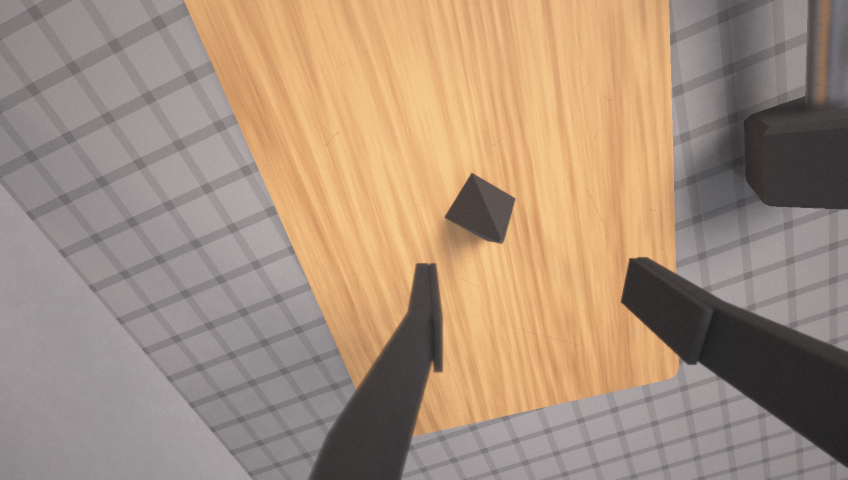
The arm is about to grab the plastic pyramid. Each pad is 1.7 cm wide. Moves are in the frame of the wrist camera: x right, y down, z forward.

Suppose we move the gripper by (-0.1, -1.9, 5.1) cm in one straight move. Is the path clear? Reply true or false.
true
